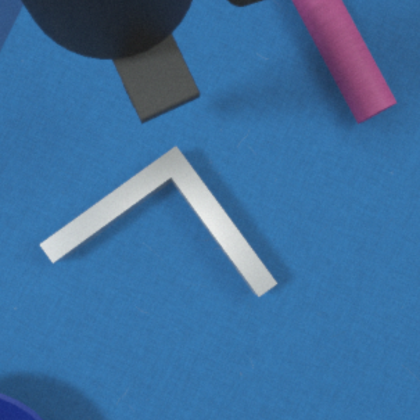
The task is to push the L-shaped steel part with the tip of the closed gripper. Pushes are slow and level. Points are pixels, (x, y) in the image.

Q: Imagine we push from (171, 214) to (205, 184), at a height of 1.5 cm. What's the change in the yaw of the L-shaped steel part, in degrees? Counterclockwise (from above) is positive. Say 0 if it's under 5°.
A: 0
